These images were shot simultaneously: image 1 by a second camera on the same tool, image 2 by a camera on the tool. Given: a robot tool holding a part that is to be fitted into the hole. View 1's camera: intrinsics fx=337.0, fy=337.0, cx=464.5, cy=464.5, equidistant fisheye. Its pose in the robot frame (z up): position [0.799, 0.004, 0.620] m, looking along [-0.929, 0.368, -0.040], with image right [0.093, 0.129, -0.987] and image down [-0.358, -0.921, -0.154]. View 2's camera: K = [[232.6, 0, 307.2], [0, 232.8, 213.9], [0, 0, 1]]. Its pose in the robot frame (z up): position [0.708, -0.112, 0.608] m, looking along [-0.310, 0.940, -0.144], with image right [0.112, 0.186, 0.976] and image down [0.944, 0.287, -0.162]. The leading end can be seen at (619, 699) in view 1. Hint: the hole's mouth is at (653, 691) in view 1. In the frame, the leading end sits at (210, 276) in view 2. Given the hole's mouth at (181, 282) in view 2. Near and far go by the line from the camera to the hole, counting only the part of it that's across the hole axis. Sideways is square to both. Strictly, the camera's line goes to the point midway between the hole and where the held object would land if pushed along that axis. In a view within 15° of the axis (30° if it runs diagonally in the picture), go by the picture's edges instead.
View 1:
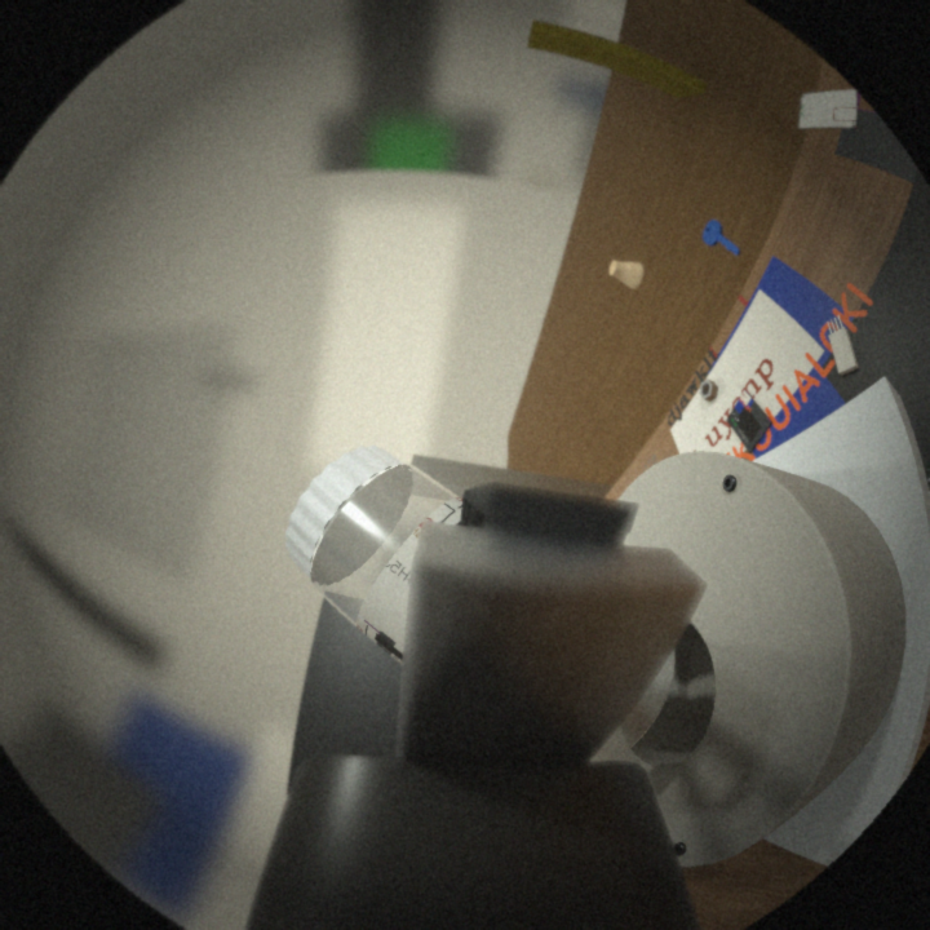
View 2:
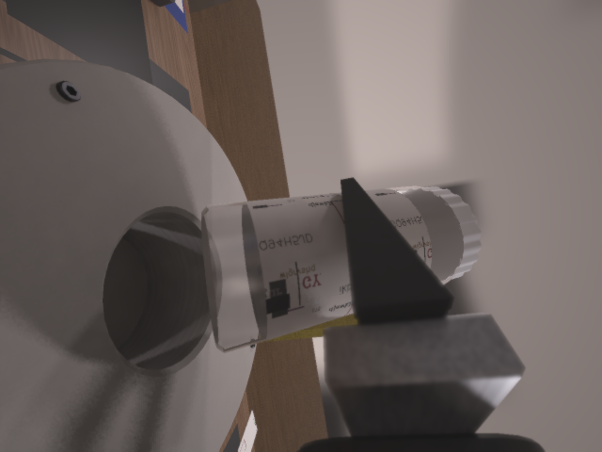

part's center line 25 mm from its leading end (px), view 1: (561, 667)
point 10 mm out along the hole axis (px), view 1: (630, 695)
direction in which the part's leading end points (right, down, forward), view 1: [0.81, 0.53, -0.25]
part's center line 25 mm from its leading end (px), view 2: (274, 263)
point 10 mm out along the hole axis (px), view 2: (204, 279)
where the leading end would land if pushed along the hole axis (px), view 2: (178, 280)
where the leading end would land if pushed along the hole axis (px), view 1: (651, 695)

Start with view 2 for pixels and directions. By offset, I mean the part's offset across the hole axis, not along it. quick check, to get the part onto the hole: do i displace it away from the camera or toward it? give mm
away from the camera, 1 mm

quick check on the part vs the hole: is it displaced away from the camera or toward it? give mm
toward the camera, 1 mm

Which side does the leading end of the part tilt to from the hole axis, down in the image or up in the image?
down

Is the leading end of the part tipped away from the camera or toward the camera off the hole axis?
toward
